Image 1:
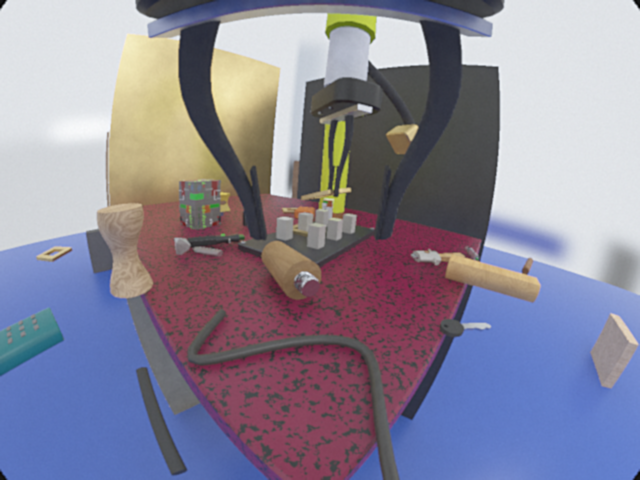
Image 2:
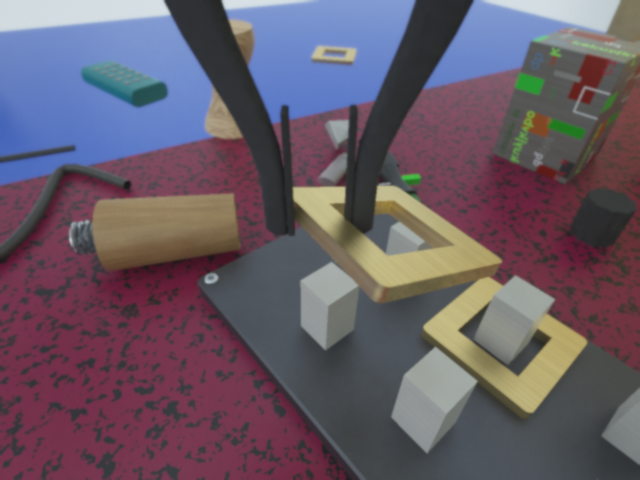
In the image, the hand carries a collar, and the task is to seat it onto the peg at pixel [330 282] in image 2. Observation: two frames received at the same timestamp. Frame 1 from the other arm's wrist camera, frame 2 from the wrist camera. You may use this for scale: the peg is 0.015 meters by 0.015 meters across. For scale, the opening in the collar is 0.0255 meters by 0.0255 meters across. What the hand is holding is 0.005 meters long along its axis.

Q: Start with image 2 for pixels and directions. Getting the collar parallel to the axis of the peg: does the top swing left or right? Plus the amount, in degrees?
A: left, 11°

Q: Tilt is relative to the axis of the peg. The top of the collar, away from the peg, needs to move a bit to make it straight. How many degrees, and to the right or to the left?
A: 11° to the left

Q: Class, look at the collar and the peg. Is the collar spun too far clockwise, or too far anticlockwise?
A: clockwise

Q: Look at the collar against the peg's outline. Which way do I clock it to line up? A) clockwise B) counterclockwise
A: B

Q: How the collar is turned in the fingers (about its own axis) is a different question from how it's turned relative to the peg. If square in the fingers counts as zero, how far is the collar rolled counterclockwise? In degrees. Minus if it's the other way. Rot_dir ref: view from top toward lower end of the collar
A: 33

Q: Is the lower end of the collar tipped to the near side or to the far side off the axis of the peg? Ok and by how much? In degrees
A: near side, 13°

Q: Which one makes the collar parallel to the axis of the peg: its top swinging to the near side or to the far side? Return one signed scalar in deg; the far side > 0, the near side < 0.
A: -13

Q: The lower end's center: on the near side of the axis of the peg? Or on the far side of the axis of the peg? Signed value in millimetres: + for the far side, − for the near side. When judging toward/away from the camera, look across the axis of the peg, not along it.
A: -12

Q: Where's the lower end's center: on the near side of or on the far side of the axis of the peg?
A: near side
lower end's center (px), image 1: (326, 195)
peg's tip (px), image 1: (317, 225)
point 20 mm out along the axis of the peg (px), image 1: (318, 208)
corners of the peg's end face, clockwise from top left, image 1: (308, 224), (315, 223), (325, 225), (319, 227)
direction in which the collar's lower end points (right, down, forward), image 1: [0.18, 0.98, 0.13]
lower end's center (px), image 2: (385, 238)
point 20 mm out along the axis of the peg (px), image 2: (332, 240)
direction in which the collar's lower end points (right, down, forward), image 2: [-0.25, 0.84, 0.48]
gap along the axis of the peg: 34 mm
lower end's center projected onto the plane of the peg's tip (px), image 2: (372, 314)
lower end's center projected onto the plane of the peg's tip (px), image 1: (324, 222)

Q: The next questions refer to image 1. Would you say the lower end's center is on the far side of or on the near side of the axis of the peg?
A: far side

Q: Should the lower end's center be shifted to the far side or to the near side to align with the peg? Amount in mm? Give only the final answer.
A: near side, 18 mm
